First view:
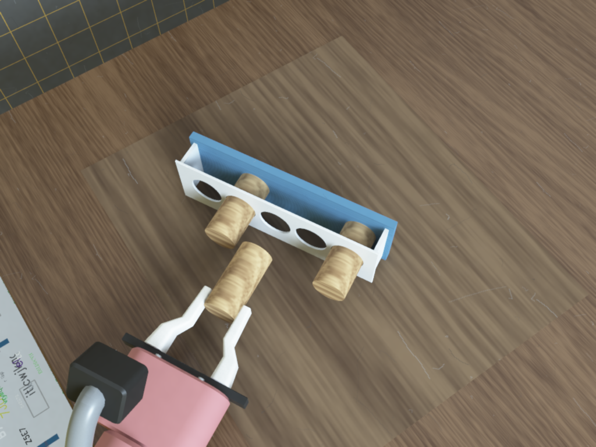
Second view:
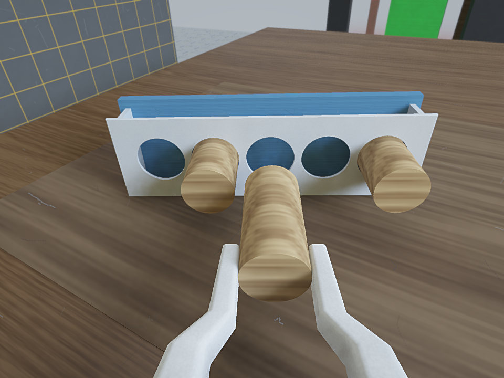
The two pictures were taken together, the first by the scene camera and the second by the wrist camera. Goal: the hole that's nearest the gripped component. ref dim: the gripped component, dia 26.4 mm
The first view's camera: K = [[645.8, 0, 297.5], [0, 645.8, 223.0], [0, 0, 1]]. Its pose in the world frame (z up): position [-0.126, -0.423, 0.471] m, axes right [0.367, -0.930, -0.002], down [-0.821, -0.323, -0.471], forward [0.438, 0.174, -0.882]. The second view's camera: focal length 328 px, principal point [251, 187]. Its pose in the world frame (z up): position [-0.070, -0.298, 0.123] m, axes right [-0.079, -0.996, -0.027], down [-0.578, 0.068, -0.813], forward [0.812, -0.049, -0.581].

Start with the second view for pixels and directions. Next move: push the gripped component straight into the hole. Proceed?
Yes. It's lined up and straight, so slide it straight in.
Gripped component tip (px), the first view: [256, 252]
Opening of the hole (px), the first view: [274, 222]
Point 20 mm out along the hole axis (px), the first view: [262, 243]
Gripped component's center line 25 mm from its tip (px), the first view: [240, 279]
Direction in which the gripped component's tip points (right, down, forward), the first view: [0.47, -0.78, 0.42]
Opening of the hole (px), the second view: [270, 158]
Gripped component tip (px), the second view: [271, 188]
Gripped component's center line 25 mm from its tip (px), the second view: [272, 222]
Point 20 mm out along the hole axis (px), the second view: [271, 178]
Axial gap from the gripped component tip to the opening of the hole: 28.8 mm
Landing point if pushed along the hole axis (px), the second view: [270, 158]
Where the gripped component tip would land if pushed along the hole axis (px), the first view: [275, 222]
